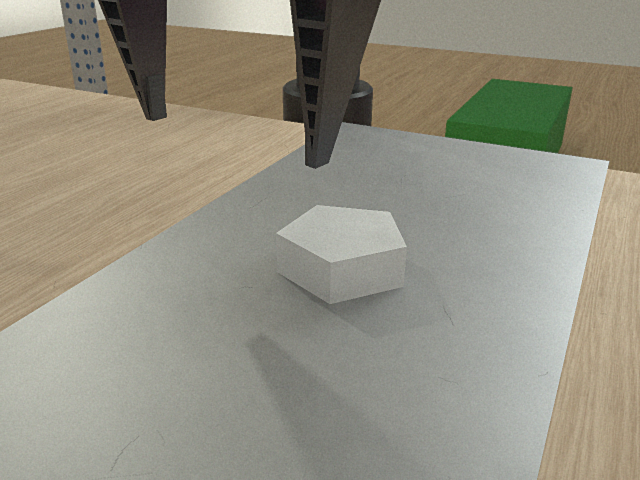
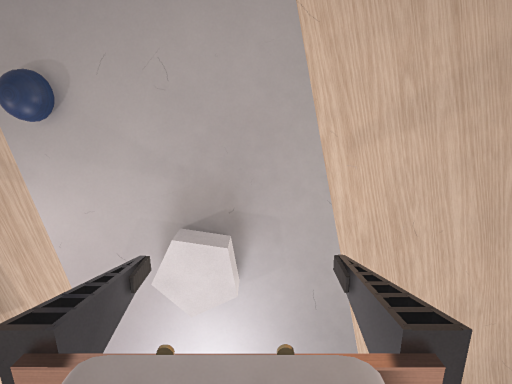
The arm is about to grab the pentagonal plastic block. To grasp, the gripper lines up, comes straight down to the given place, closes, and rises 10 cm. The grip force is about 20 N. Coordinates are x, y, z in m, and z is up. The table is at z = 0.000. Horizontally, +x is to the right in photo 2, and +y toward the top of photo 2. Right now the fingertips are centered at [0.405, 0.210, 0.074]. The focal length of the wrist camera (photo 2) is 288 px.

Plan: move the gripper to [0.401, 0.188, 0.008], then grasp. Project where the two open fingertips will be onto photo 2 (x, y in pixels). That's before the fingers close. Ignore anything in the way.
[178, 247] and [305, 247]

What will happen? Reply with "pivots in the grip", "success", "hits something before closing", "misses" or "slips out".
hits something before closing

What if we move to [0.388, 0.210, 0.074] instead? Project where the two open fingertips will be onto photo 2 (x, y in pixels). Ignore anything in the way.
[120, 262] and [302, 262]

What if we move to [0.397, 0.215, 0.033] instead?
[160, 226] and [307, 225]

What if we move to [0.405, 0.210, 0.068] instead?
[154, 258] and [330, 257]

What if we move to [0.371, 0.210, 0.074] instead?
[89, 262] and [271, 261]

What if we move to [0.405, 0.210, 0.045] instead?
[167, 241] and [322, 240]

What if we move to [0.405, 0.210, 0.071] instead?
[153, 260] and [331, 259]

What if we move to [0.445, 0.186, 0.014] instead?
[233, 252] and [363, 252]

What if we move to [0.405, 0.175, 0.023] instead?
[179, 271] and [313, 271]
